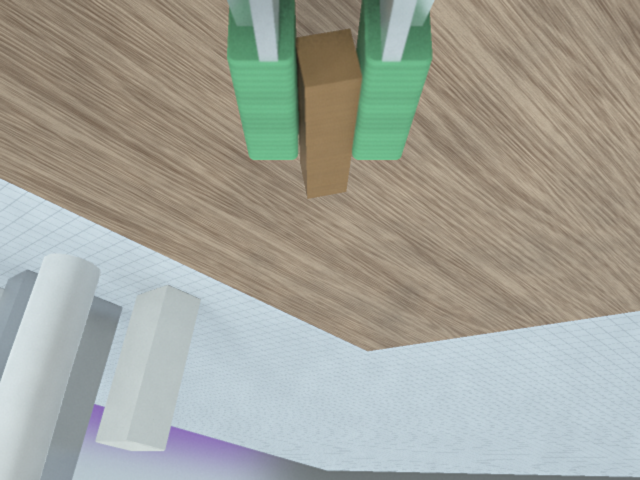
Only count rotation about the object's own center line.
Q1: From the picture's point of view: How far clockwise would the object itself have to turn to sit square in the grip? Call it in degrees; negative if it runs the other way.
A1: +11
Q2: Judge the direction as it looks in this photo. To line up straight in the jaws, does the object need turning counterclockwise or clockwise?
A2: Clockwise
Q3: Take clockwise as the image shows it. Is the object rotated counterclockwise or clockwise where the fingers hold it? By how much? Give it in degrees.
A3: Counterclockwise, 11°
